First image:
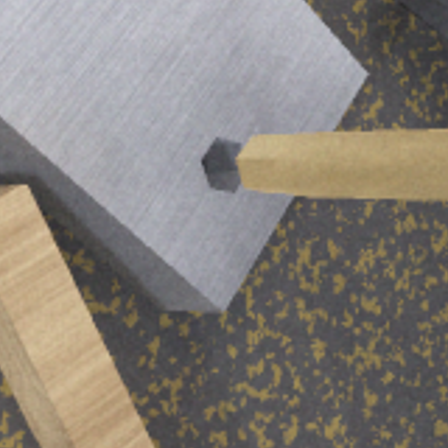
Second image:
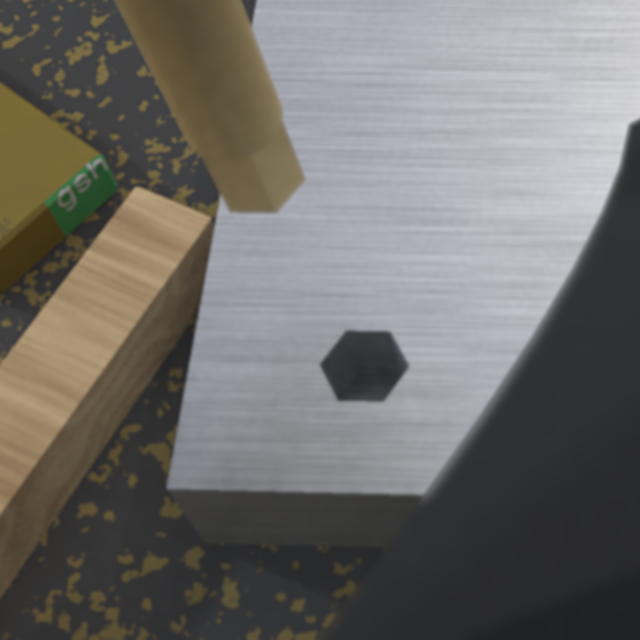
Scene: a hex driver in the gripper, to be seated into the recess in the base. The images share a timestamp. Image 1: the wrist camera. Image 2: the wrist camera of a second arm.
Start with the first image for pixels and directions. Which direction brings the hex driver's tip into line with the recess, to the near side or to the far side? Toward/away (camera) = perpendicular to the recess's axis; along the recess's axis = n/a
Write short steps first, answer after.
The first image: leading end at (258, 164), recess at (225, 165)
The second image: leading end at (261, 182), recess at (364, 365)
Let g be the gap along the axis, d the offset away from the first image's camera, and s the offset downward in the first image
s ≈ 0.3 mm
In the first image it looks 4.7 mm out along the axis: 0.6 g + 0.8 d = 4.7
In the second image it looks 19.8 mm out along the axis: 0.46 g - 0.81 d - 0.37 s = 19.8
Solving: g = 23.1 mm, d = -11.5 mm
Answer: far side
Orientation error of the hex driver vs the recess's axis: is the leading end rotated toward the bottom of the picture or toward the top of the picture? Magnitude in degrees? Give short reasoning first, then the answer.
Leading end at (258, 164)
30 mm back along its center line: (396, 164)
If it were straight, that would be at (402, 152)
The difference has a component of 11.6 px toward the bottom of the picture
At about 7.61 px/mm, that's 11.6 / 7.61 = 1.5 mm
Its tail end leans asin(1.5 / 30) = 3° that way, so its leading end points toward the top of the picture
Answer: 3 deg up
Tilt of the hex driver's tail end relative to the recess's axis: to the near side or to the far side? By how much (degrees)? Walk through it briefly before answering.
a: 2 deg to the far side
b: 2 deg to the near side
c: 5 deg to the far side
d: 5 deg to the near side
If it were straight, the hex driver would be seen about 38° from end-on
It's seen about 36° from end-on
Its tail end leans 38 - 36 = 2° to the near side, so its leading end points to the far side
Answer: b
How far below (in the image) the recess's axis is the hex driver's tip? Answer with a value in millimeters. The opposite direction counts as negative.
0.3
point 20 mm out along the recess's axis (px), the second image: (339, 272)
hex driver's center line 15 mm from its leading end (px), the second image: (217, 85)
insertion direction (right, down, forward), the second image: [0.01, 0.52, 0.86]
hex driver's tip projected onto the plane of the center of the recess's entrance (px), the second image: (300, 298)
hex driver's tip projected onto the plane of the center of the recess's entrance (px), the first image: (166, 172)
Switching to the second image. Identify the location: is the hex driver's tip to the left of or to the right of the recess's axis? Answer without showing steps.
left
